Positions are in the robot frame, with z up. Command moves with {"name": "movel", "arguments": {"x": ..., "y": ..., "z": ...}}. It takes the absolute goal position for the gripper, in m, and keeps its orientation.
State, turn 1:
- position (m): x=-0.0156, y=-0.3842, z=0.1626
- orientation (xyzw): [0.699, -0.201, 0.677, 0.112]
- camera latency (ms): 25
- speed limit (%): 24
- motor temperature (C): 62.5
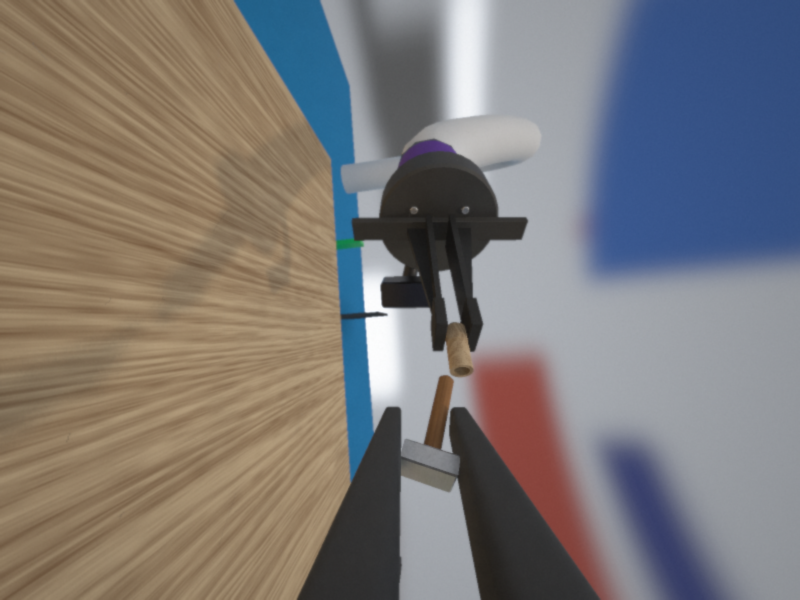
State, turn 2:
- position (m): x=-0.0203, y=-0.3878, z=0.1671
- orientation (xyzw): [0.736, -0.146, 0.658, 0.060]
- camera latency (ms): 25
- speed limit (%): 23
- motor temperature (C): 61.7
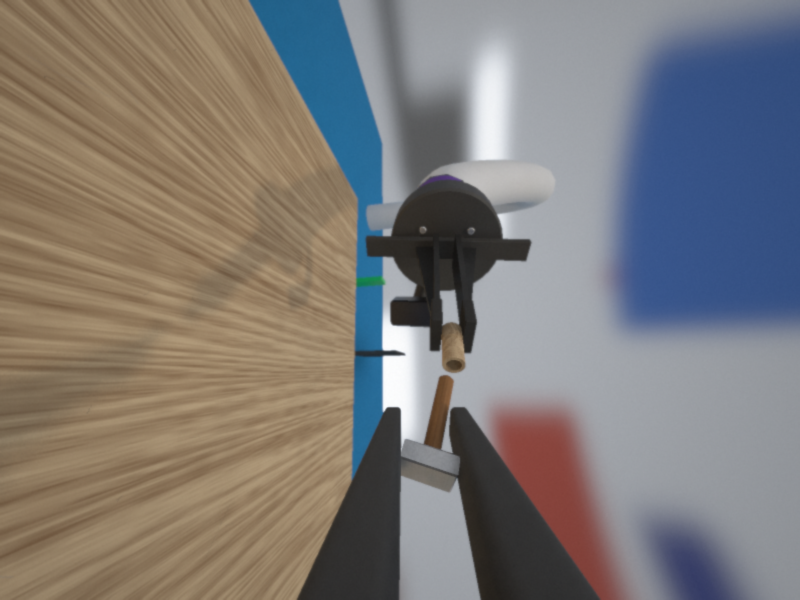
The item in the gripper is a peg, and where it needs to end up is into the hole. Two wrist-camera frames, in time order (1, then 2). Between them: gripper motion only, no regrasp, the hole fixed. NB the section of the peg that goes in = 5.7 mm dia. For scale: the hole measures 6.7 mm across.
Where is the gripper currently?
x=-0.0203, y=-0.3878, z=0.1671
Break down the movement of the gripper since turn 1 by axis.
x=-0.0047, y=-0.0036, z=0.0045
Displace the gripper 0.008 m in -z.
{"name": "movel", "arguments": {"x": -0.0203, "y": -0.3878, "z": 0.1591}}
